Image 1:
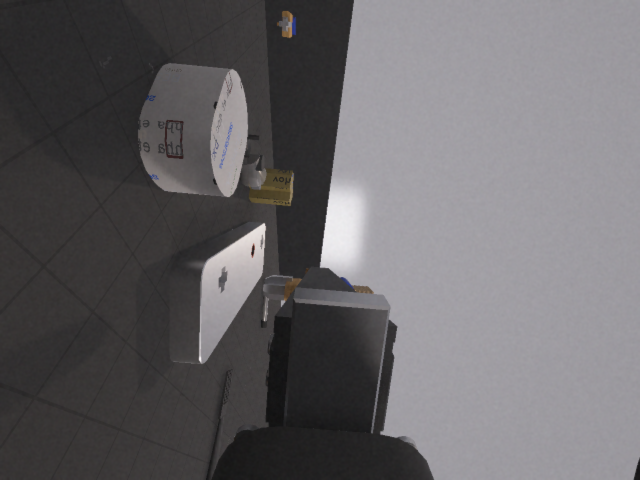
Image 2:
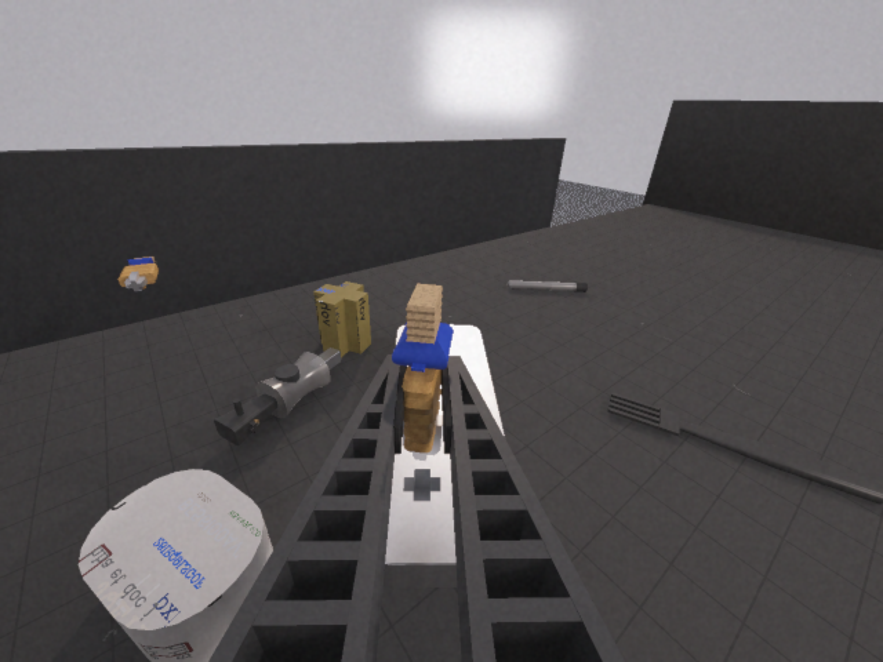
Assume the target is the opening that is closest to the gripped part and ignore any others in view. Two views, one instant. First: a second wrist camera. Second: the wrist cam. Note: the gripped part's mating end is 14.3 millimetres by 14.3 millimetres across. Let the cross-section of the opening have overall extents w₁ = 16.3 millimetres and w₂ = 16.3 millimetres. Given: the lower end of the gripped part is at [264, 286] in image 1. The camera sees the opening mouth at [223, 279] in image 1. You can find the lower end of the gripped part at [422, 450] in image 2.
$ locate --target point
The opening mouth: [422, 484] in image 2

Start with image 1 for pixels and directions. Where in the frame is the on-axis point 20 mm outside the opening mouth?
[254, 282]
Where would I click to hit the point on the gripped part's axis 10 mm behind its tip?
[280, 287]
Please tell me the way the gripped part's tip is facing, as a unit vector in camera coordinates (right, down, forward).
[-1.00, -0.09, -0.01]
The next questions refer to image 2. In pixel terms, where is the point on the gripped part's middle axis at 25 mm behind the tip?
[423, 400]
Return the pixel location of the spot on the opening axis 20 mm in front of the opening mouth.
[422, 452]
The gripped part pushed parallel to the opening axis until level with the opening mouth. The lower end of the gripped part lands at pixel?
[421, 496]
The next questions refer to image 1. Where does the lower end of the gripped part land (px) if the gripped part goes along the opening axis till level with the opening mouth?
[219, 282]
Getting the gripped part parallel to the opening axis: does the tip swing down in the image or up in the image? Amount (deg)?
0.0°
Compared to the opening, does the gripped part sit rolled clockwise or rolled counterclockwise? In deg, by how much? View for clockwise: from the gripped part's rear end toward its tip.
Clockwise, 9.2°
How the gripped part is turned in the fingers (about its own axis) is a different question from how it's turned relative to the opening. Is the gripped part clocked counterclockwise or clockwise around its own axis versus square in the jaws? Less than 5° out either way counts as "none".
Clockwise
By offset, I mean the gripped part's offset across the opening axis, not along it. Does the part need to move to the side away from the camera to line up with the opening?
Yes
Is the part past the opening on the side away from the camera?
No
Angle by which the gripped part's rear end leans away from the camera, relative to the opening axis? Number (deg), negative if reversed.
0.0
